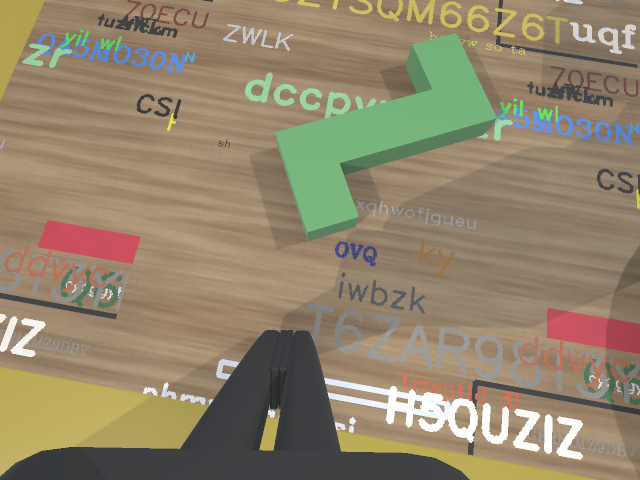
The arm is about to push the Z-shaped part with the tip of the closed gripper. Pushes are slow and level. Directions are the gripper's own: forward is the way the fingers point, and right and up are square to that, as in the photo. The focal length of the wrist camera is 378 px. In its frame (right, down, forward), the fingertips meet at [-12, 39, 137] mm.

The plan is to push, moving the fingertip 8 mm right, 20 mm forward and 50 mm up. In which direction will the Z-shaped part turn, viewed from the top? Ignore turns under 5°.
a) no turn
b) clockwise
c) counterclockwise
b
